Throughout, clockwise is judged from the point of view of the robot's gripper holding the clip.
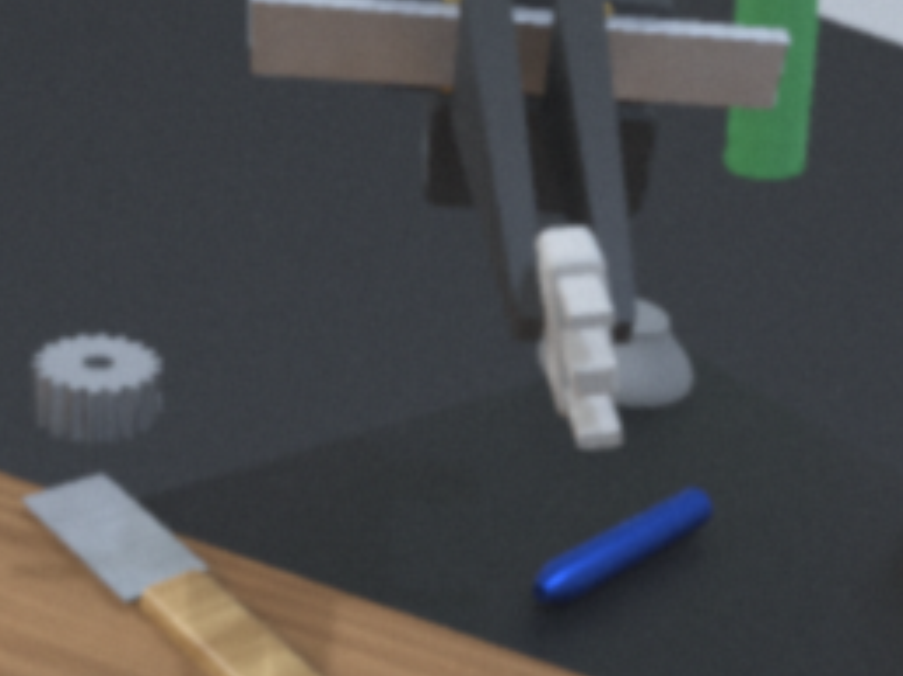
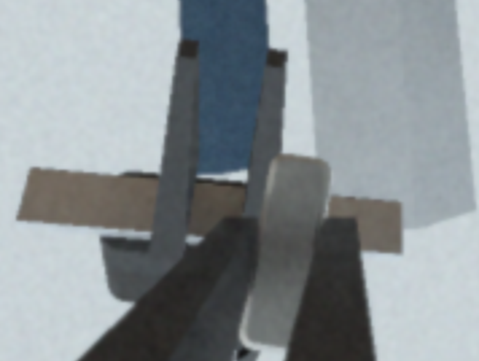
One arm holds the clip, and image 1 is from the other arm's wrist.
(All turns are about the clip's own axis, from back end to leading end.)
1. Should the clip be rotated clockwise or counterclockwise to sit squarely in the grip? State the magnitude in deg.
Counterclockwise, 9°
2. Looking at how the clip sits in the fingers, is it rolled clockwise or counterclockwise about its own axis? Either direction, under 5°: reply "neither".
Clockwise
